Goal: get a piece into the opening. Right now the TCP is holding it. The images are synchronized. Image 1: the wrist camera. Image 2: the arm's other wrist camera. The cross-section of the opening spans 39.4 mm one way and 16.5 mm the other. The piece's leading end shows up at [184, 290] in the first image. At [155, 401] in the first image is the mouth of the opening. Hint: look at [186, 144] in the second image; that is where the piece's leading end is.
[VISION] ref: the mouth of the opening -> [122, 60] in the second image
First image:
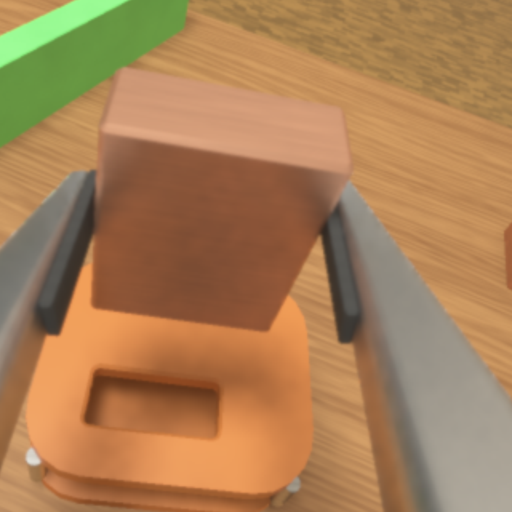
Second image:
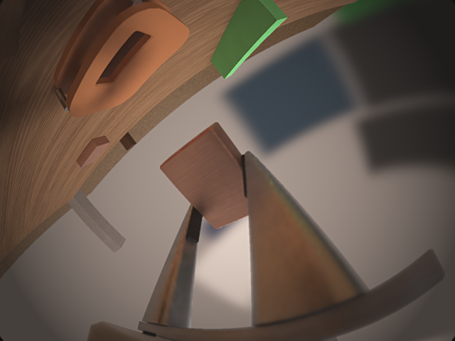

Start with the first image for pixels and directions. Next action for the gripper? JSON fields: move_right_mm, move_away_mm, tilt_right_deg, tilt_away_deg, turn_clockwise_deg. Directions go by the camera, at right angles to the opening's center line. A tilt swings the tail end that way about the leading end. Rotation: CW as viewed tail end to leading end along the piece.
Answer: {"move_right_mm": 0.1, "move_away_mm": -0.1, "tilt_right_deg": 0, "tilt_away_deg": 0, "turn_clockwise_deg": 0}
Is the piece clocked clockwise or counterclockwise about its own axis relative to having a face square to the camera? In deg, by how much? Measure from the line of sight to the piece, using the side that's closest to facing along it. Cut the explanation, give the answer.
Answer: Counterclockwise, 8°
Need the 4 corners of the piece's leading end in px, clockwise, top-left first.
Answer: [107, 253], [264, 276], [265, 330], [94, 306]
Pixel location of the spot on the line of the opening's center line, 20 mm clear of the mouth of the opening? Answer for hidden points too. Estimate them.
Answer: [162, 373]
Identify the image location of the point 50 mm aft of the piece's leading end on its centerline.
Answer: [229, 125]
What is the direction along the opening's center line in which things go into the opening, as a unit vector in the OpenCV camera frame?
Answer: [-0.20, 0.69, 0.69]
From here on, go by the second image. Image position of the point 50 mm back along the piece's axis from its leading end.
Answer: [239, 209]
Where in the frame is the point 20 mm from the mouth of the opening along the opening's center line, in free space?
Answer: [139, 83]
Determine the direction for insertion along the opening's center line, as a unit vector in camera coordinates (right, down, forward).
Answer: [-0.58, -0.76, -0.30]
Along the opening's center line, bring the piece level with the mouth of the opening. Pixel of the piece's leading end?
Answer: [122, 60]
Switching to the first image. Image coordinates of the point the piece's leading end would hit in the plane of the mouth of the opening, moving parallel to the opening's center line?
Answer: [154, 400]
